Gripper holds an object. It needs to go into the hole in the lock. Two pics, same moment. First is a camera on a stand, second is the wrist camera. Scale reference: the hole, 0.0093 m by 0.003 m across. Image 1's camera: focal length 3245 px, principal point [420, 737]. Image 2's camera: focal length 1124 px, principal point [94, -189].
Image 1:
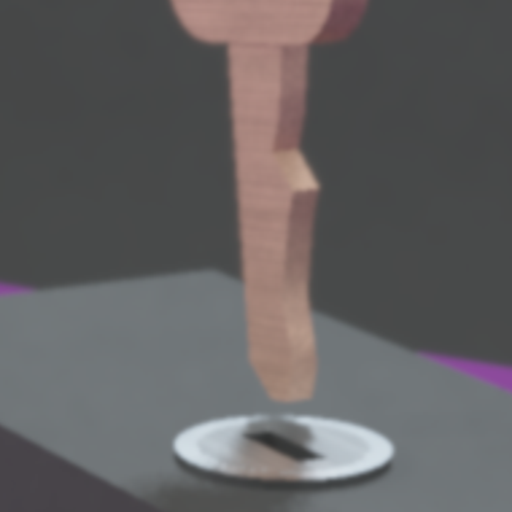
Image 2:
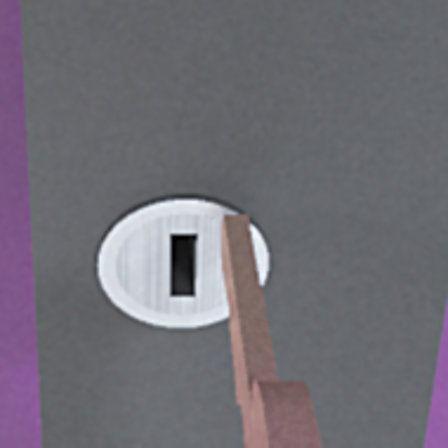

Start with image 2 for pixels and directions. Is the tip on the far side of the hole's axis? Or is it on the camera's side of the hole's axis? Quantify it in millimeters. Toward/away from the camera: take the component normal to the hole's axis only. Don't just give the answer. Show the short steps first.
Image 2: tip at [232, 233], hole at [183, 265]
Image 1: tip at [291, 398], hole at [283, 446]
Let g be the gap along the axis, d the offset away from image 2's camera, and s the offset to the right in image 2
s ≈ 5.6 mm
In image 2 it looks -2.8 mm out along the axis: 0.72 g + 0.69 d - 0.02 s = -2.8
In image 1 it looks 4.3 mm out along the axis: 0.96 g - 0.22 d + 0.18 s = 4.3
Solving: g = 2.0 mm, d = -6.0 mm
Answer: camera's side, 6.0 mm
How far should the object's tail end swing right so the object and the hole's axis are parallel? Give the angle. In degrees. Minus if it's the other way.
0
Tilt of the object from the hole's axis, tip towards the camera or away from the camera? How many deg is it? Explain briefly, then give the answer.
If it were straight, the object would be seen about 45° from end-on
It's seen about 37° from end-on
Its tail end leans 45 - 37 = 8° towards the camera, so its tip points away from the camera
Answer: away, 8°
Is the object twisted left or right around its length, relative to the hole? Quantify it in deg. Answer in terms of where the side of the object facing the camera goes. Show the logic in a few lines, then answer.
Across its tip, its midline runs from [220, 233] to [244, 233]
Matched to the hole, that would run from [220, 233] to [244, 233]
So it's rolled about 0°
Answer: 0°
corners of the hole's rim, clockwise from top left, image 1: [240, 435], [269, 430], [328, 458], [298, 463]
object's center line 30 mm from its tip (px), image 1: [269, 49]
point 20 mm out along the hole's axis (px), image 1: [289, 215]
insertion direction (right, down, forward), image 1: [-0.04, 0.93, 0.37]
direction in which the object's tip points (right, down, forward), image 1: [0.05, 0.96, 0.27]
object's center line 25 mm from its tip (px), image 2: [261, 423]
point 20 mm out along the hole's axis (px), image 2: [198, 432]
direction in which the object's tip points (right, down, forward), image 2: [0.02, -0.28, 0.96]
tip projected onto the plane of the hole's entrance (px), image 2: [230, 219]
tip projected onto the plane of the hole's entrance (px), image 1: [290, 420]
